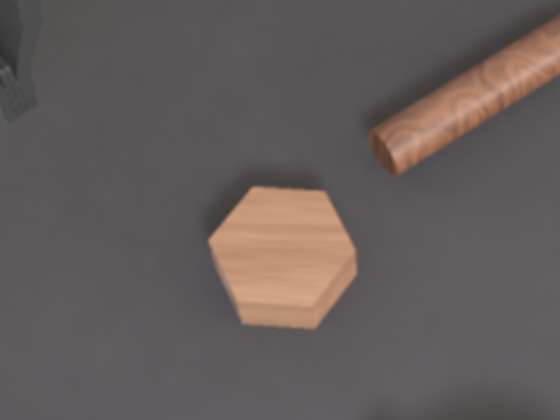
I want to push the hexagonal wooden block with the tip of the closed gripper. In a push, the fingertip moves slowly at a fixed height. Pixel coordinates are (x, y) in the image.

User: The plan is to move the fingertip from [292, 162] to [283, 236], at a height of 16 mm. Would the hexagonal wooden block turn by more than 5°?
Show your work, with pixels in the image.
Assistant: In the image, it goes mostly down.
The center of mass is at [283, 257].
The push's line passes through the center of mass.
Pushing down, through the center of mass, slides it with almost no turn.
Answer: No
